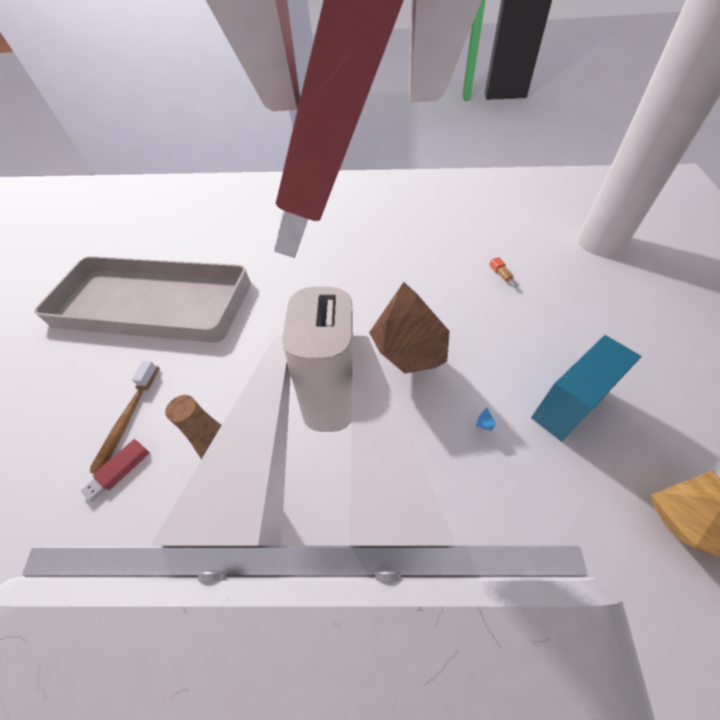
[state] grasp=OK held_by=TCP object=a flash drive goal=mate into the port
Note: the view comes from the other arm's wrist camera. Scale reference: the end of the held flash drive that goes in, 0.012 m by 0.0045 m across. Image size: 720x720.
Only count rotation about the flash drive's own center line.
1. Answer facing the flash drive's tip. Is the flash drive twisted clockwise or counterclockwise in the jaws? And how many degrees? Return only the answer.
Counterclockwise, 2°
